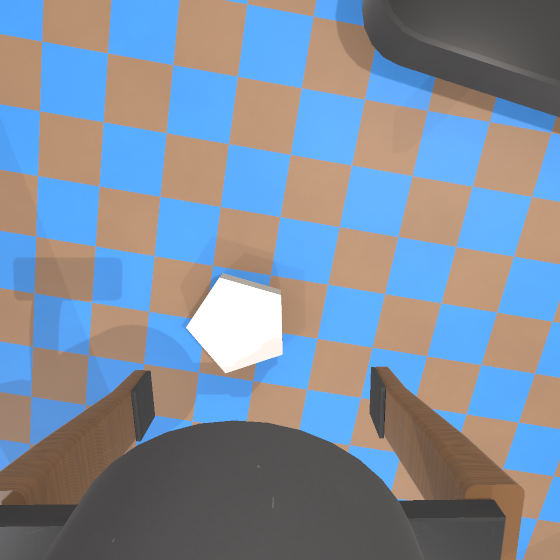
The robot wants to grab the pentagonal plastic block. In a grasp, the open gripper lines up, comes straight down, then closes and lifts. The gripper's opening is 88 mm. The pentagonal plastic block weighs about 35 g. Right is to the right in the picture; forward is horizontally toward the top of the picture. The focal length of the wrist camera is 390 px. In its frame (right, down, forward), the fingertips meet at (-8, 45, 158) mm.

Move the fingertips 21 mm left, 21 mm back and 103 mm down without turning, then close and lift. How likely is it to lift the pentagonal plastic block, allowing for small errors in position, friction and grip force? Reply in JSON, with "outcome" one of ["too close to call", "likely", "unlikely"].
{"outcome": "likely"}

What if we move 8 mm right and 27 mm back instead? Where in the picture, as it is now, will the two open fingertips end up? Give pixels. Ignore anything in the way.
(175, 451) and (384, 449)

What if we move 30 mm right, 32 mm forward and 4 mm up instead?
(222, 322) and (455, 318)

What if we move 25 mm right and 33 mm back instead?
(218, 465) and (426, 462)

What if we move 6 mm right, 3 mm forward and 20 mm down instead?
(181, 364) and (374, 361)

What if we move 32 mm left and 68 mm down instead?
(135, 334) and (288, 331)

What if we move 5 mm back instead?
(154, 404) and (369, 401)

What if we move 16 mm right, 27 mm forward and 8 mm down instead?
(193, 324) and (408, 320)
